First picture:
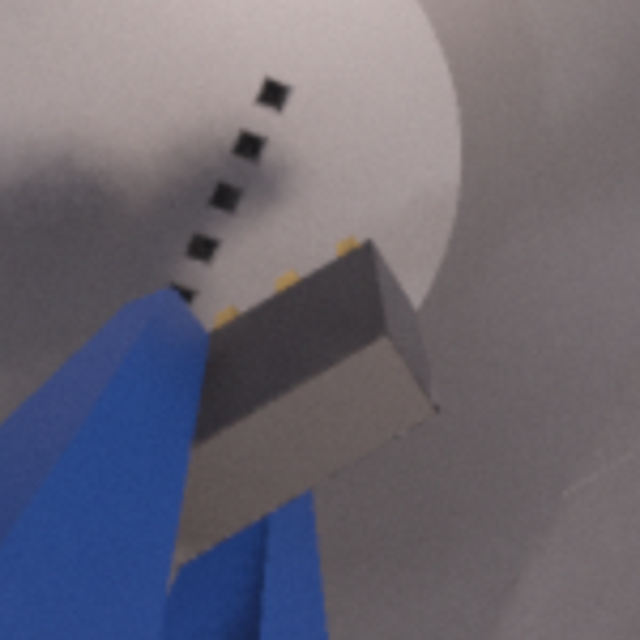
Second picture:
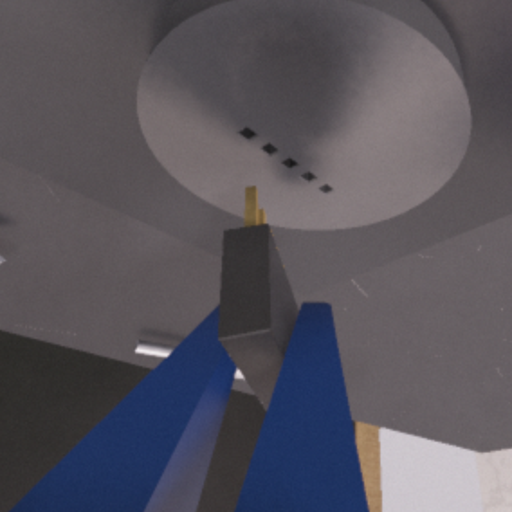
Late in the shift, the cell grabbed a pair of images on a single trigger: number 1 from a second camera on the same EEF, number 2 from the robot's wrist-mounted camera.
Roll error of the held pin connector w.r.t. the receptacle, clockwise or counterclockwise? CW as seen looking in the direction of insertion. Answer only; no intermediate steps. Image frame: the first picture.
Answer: Clockwise

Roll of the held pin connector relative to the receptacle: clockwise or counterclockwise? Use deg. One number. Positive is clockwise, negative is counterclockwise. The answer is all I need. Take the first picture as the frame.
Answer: 34.6

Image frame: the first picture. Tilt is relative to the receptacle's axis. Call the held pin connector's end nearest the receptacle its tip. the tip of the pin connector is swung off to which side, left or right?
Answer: right

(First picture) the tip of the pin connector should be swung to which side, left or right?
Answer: left

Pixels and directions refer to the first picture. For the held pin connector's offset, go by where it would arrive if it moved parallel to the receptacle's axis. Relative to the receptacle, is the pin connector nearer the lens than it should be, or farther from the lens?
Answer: Farther

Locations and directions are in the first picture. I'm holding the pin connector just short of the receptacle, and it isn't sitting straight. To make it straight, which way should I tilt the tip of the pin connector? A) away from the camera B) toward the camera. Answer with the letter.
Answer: B

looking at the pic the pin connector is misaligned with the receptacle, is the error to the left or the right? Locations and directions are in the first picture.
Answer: to the left
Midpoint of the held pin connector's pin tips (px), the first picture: (230, 317)
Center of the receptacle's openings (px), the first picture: (225, 199)
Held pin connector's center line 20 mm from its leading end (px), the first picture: (218, 394)
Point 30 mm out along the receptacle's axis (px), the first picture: (249, 291)
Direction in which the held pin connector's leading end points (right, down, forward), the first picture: [-0.18, -0.22, 0.96]
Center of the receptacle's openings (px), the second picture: (289, 164)
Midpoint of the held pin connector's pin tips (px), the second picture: (267, 232)
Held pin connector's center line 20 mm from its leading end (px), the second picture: (268, 299)
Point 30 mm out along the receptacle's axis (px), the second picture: (281, 251)
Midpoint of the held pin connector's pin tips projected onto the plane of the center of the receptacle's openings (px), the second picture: (276, 155)
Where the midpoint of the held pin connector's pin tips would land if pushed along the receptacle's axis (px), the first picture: (212, 232)

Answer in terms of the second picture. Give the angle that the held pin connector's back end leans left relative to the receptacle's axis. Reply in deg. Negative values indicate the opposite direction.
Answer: -6.3
